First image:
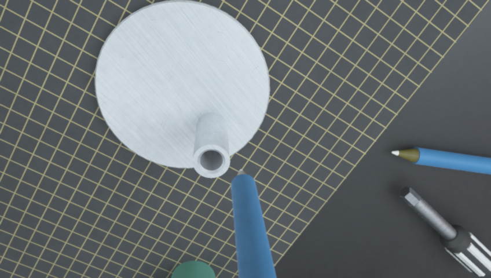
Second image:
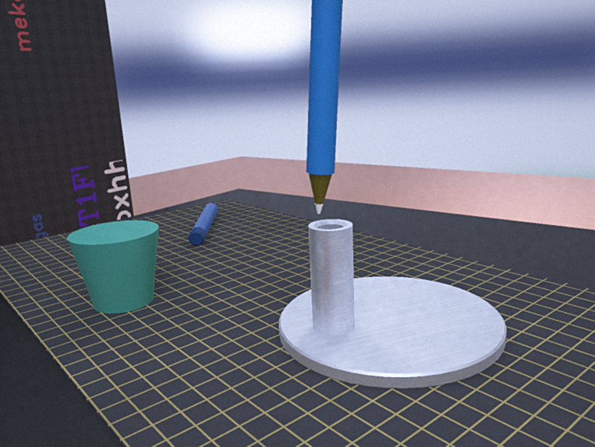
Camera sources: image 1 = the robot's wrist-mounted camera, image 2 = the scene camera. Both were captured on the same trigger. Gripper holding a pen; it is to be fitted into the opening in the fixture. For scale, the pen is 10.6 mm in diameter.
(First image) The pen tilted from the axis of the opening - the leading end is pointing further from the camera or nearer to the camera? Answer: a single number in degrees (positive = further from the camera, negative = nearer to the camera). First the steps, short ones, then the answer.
If it were straight, the pen would be seen about 29° from end-on
It's seen about 24° from end-on
Its rear end leans 29 - 24 = 5° nearer to the camera, so its leading end points further from the camera
Answer: 5
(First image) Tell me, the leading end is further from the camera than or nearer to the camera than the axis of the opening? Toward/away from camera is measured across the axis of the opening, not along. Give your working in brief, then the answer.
The first image: leading end at x=240, y=170, opening at x=211, y=161
The second image: leading end at x=318, y=213, opening at x=330, y=224
Let g be the gap along the axis, d the offset away from the first image's camera, and s the offset to the right in the first image
s ≈ 13.8 mm
In the first image it looks 3.9 mm out along the axis: 0.45 g + 0.89 d - 0.07 s = 3.9
In the second image it looks 4.4 mm out along the axis: 0.96 g + 0.06 d - 0.26 s = 4.4
Solving: g = 8.2 mm, d = 1.3 mm
Answer: further
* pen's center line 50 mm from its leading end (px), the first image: x=249, y=228
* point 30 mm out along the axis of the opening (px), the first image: x=210, y=194
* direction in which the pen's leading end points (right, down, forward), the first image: [-0.07, -0.33, 0.94]
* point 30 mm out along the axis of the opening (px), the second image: x=327, y=151
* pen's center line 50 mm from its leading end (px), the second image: x=324, y=77
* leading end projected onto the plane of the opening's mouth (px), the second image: x=319, y=234
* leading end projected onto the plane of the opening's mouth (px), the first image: x=239, y=162
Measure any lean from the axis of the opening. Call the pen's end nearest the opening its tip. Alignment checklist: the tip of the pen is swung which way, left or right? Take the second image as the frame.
left
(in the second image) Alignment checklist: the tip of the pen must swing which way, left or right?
right
